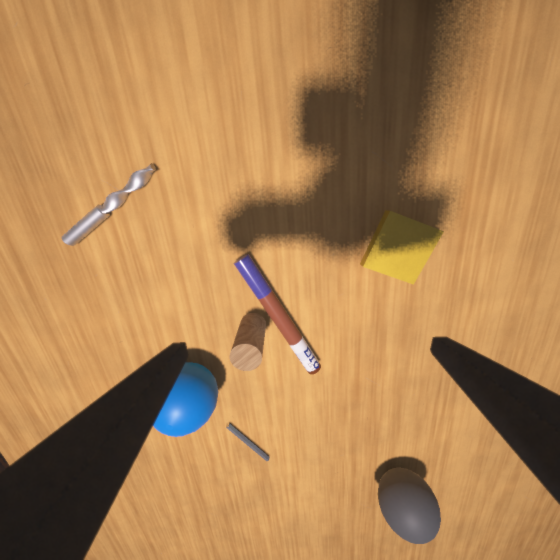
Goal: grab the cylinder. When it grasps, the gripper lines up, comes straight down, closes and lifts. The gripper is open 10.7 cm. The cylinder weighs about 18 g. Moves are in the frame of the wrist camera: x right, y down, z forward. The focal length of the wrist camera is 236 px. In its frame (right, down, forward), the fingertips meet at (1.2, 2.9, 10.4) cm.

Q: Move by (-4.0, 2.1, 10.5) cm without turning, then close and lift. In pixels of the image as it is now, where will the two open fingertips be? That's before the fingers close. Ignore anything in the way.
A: (188, 337) and (309, 335)

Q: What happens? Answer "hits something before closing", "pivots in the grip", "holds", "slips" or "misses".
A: holds
